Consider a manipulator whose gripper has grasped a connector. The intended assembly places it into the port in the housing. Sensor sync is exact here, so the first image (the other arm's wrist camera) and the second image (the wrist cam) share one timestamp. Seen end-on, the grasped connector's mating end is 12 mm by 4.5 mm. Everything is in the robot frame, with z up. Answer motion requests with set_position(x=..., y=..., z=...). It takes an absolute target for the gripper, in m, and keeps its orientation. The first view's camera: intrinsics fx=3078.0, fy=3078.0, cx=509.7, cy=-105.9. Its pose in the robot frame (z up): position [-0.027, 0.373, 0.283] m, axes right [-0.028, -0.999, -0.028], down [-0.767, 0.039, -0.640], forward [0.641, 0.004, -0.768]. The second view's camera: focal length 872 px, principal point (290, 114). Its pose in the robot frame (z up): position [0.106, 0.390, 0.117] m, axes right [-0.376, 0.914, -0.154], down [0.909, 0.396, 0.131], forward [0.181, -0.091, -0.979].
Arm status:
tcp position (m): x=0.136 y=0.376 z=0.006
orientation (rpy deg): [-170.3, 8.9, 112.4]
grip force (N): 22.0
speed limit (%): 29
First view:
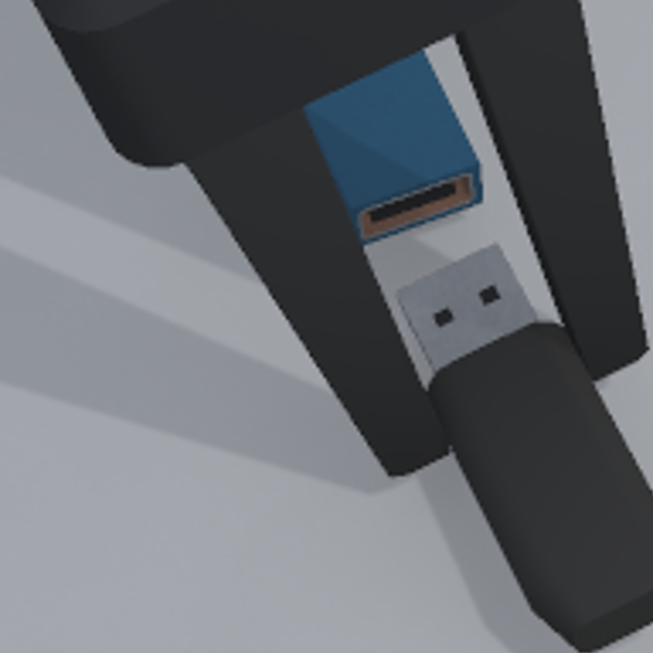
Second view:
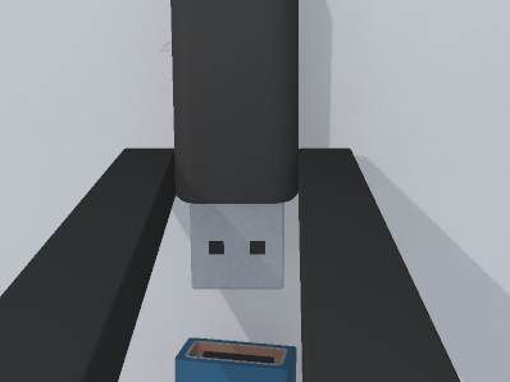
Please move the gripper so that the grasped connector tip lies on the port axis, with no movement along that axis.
set_position(x=0.136, y=0.376, z=0.006)
